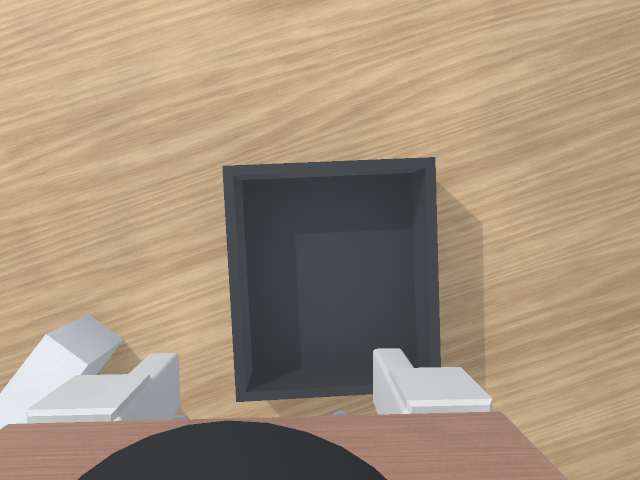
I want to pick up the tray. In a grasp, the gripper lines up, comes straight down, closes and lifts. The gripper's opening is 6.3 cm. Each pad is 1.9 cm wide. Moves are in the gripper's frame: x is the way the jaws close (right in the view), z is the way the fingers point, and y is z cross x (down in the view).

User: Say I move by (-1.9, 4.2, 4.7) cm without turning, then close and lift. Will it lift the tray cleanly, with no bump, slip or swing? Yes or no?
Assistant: No

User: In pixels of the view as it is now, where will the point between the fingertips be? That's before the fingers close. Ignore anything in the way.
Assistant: (243, 431)

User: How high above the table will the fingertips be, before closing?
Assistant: 1.1 cm

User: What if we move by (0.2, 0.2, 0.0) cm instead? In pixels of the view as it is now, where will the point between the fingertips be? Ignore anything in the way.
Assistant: (284, 382)

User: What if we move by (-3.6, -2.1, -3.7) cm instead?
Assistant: (113, 355)

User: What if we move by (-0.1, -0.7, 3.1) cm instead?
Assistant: (279, 330)
